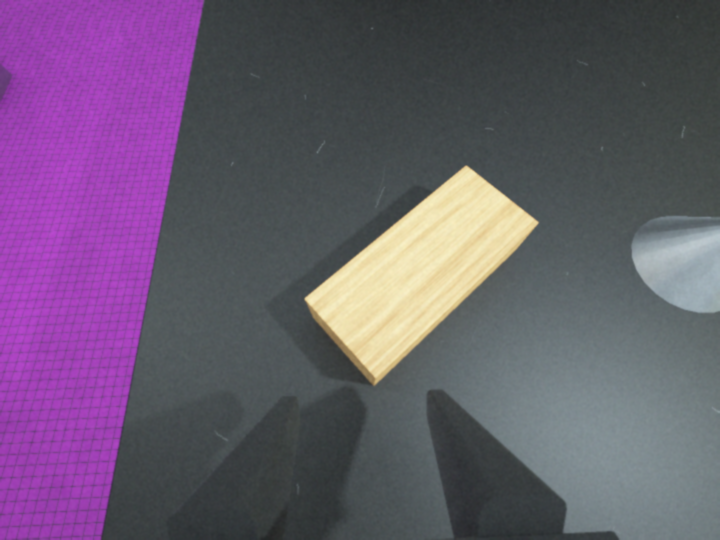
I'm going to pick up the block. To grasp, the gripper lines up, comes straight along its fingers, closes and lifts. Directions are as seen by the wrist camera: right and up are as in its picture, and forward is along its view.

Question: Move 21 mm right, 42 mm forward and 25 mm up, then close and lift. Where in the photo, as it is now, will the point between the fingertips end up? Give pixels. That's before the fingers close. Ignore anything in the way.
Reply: (403, 327)

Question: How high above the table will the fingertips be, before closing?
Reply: 14 mm

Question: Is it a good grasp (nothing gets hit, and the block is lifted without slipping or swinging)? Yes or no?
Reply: No

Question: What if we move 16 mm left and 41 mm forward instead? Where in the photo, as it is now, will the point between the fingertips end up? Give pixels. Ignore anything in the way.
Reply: (331, 376)

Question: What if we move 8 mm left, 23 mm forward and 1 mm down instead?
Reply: (344, 391)
